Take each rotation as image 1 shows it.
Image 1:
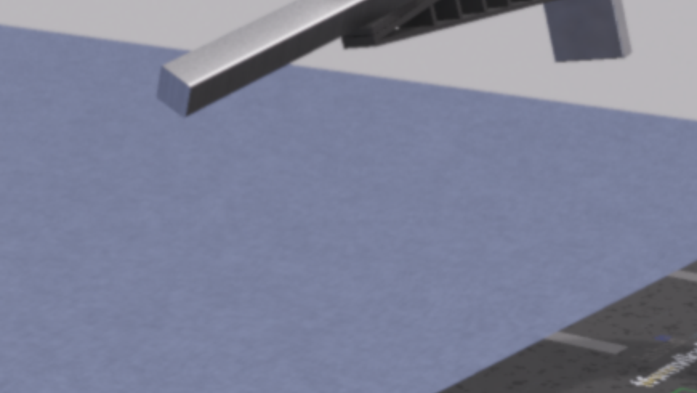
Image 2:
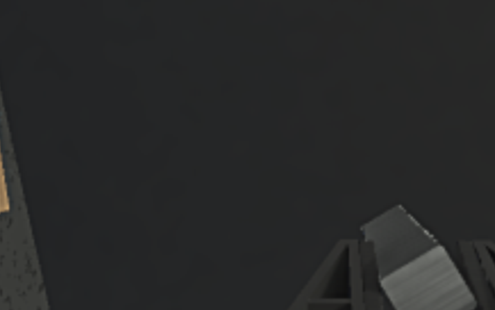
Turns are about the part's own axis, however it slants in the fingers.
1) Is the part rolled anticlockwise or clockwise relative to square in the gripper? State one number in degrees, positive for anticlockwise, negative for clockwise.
-31
